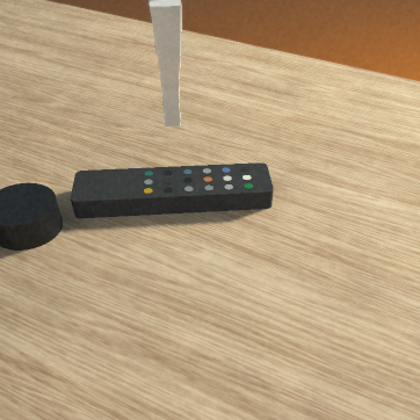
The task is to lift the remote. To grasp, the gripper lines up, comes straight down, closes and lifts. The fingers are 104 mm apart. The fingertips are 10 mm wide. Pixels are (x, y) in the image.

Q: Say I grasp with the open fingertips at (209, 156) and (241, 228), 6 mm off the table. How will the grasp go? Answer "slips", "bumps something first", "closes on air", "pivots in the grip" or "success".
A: success
